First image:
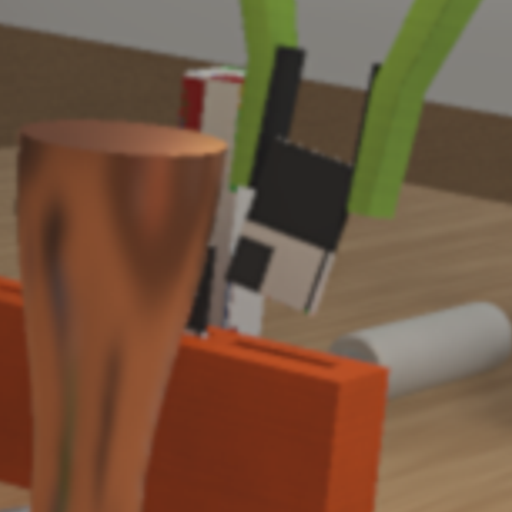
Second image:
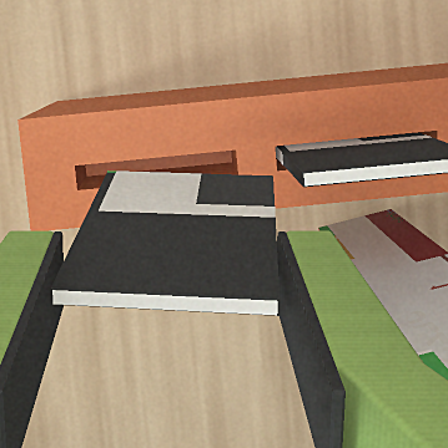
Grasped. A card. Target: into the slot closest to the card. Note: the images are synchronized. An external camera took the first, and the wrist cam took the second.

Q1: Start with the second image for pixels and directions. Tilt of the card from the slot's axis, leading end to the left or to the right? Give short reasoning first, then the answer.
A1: Leading end at x=189, y=179
30 mm back along its center line: x=165, y=292
If it were straight, that would be at x=195, y=231
The difference has a component of 29.8 px to the left
At about 9.44 px/mm, that's 29.8 / 9.44 = 3.2 mm
Its back end leans asin(3.2 / 30) = 6° that way, so its leading end points to the right
=> right
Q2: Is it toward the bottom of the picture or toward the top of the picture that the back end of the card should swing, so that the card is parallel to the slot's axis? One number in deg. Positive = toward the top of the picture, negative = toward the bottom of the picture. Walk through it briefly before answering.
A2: Leading end at x=189, y=179
30 mm back along its center line: x=165, y=292
If it were straight, that would be at x=195, y=231
The difference has a component of 63.5 px toward the bottom of the picture
At about 9.24 px/mm, that's 63.5 / 9.24 = 6.9 mm
Its back end leans asin(6.9 / 30) = 13° that way, so its leading end points toward the top of the picture
=> 13
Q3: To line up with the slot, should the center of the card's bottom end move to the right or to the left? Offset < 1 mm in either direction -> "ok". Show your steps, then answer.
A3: Leading end at x=189, y=179, slot at x=156, y=170
Gap along the axis ≈ 11.0 mm
Pushed straight in, it lands at x=188, y=166
Its miss has a component of 31.9 px to the right
Scale that way ≈ 6.25 px/mm
Offset = 31.9 / 6.25 = 5.1 mm
=> left
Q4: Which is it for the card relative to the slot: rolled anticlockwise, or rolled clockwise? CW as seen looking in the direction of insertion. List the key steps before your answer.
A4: Across its leading end, its midline runs from x=108, y=176 to x=273, y=181
Matched to the slot, that would run from x=109, y=184 to x=272, y=174
So it's rolled about 6° clockwise
=> clockwise
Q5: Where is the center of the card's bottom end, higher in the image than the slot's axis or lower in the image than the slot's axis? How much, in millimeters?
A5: higher, 0.5 mm
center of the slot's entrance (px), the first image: x=282, y=354
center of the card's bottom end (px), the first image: x=268, y=297
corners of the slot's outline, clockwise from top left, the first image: x=226, y=343, x=237, y=340, x=340, y=364, x=329, y=367
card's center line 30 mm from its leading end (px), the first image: x=315, y=161
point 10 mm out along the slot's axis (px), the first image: x=287, y=307
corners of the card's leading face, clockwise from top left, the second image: x=108, y=170, x=273, y=175, x=272, y=188, x=108, y=183
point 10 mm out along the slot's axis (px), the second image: x=154, y=181
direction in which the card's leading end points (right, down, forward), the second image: [0.11, -0.30, 0.95]
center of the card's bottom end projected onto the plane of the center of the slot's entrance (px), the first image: x=262, y=349
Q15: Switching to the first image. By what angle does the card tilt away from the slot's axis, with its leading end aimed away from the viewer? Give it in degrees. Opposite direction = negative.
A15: -6
